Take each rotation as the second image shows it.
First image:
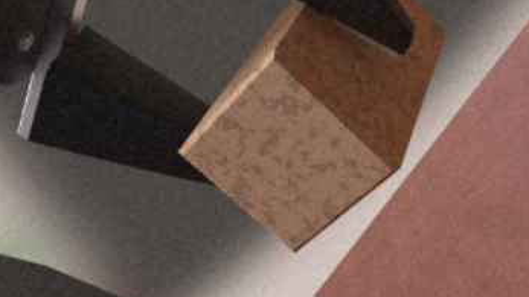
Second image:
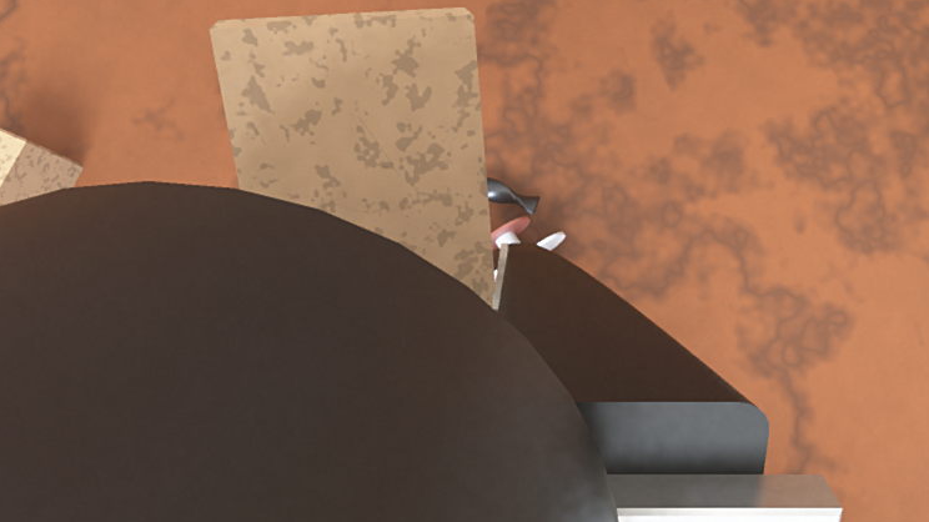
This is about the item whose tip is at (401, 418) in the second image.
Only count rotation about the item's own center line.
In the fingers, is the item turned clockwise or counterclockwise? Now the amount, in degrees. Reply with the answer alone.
14 degrees counterclockwise

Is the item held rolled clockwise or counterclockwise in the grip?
Counterclockwise
